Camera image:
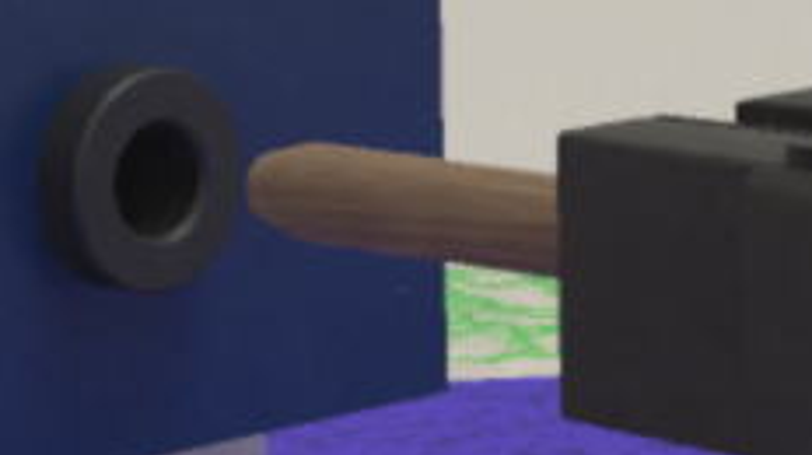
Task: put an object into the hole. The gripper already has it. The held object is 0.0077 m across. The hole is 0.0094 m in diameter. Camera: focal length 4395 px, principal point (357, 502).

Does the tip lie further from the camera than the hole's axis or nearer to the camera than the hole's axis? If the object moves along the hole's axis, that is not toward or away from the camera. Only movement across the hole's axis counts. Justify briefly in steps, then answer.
Tip at (270, 186), hole at (162, 181)
Gap along the axis ≈ 14.3 mm
Pushed straight in, it lands at (149, 169)
Its miss has a component of 13.8 px nearer to the camera
Scale that way ≈ 9.06 px/mm
Offset = 13.8 / 9.06 = 1.5 mm
Answer: Nearer
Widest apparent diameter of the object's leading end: 67 px
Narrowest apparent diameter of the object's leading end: 48 px
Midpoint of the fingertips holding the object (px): (698, 248)
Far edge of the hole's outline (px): (203, 187)
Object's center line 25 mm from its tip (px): (499, 218)
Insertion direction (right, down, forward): [-0.70, -0.15, 0.70]
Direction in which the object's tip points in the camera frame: [-0.70, -0.15, 0.70]
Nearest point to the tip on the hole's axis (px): (282, 199)
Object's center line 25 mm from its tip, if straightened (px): (499, 218)
